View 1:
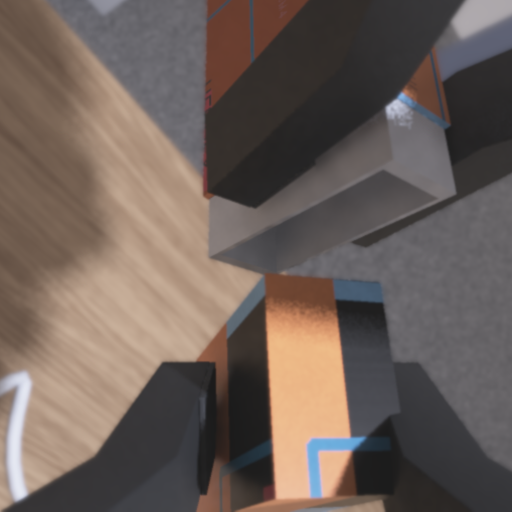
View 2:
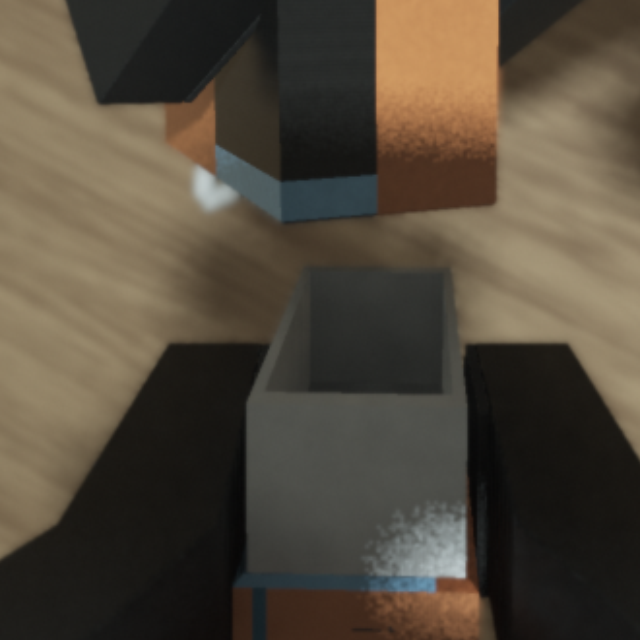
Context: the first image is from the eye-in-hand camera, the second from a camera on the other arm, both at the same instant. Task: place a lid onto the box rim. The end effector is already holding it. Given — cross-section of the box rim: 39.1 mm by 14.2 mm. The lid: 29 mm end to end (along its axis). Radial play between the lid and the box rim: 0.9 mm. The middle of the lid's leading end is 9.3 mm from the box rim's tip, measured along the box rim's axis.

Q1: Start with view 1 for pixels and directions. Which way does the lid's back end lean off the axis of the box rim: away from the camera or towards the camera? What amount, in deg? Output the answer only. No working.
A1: towards, 1°
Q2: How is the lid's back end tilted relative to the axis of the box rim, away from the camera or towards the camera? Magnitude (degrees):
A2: towards, 1°
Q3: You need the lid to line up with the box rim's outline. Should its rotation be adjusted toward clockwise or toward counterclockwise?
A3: It should be adjusted toward clockwise.
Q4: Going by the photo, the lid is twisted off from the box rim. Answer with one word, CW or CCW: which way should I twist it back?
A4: CW
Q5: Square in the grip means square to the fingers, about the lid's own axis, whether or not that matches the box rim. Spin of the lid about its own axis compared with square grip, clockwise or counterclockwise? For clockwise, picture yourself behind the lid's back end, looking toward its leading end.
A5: clockwise
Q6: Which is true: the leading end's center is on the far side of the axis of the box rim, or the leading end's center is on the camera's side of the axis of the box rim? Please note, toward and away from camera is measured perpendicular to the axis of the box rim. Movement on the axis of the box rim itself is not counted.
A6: far side
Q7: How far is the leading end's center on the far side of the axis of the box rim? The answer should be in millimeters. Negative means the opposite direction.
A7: 18
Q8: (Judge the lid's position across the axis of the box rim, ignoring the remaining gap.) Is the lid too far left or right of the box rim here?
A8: left
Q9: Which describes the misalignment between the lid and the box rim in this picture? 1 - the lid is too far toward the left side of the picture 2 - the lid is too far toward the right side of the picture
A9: 1
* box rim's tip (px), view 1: (321, 228)
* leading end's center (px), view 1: (275, 324)
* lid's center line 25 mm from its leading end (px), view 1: (285, 481)
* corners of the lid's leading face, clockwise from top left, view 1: (264, 271), (381, 281), (284, 361), (196, 358)
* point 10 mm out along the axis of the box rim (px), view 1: (326, 289)
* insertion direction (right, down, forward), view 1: [-0.04, -0.88, 0.47]
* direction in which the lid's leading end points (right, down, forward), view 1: [-0.06, -0.88, 0.48]
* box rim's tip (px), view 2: (369, 321)
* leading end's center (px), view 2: (307, 171)
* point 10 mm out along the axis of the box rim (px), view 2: (369, 198)
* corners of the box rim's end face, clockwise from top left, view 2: (303, 265), (451, 267), (467, 407), (246, 403)
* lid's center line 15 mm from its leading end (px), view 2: (305, 13)
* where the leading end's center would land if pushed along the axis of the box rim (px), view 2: (307, 268)
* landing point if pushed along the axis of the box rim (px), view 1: (274, 274)
